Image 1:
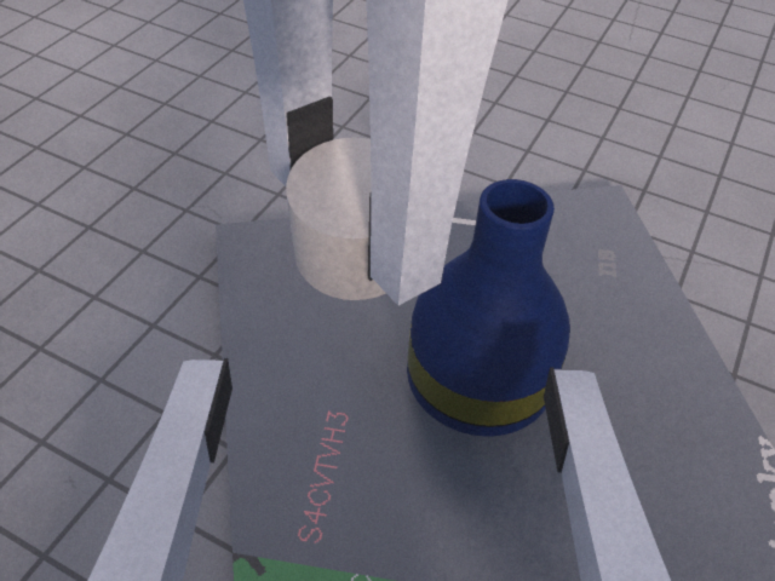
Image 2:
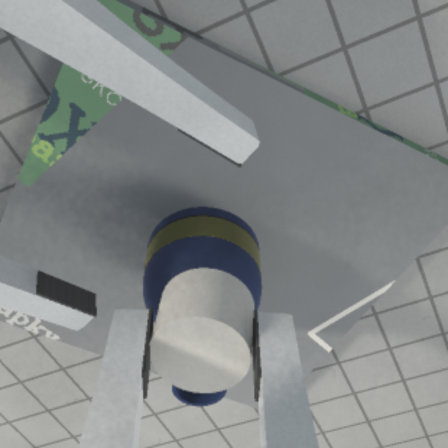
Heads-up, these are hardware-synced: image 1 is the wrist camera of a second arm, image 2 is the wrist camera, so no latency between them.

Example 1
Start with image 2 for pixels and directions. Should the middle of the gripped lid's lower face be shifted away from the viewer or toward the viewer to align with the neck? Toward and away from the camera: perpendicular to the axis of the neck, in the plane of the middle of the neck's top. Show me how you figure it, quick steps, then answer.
Image 2: leading end at [207, 305], neck at [199, 389]
Image 1: leading end at [355, 250], neck at [517, 202]
Let g be the gap along the axis, d the offset away from image 2's camera, and s the offset to the right in image 2
s ≈ 1.4 mm
In image 2 it looks -16.8 mm out along the axis: 0.78 g + 0.63 d = -16.8
In image 1 it looks -22.8 mm across the axis (right is positive): 0.63 d - 0.77 s = -22.8
Solving: g = 6.3 mm, d = -34.5 mm
Answer: Away
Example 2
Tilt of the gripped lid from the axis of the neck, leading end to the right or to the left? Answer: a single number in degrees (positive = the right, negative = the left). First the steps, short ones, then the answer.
Leading end at [207, 305]
10 mm back along its center line: [202, 338]
If it were straight, that would be at [207, 341]
The difference has a component of 4.7 px to the left
At about 5.26 px/mm, that's 4.7 / 5.26 = 0.9 mm
Its tail end leans asin(0.9 / 10) = 5° that way, so its leading end points to the right
Answer: 5
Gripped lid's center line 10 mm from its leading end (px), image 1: [354, 208]
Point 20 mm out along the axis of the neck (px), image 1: [537, 108]
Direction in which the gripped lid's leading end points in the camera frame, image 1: [-0.02, 0.56, 0.82]
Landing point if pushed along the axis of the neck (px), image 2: [208, 284]
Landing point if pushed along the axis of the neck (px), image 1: [355, 277]
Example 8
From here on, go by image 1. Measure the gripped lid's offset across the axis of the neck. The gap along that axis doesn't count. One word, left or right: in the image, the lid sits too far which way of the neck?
left
